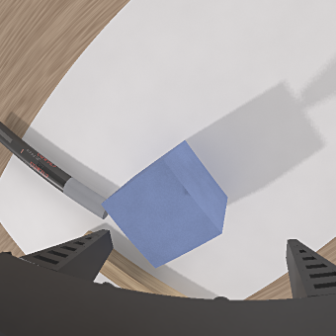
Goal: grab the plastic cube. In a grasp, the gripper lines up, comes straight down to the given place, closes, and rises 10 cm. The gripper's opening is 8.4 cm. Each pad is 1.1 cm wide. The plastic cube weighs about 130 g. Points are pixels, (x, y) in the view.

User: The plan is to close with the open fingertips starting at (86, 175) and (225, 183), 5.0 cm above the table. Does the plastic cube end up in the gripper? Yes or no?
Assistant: No
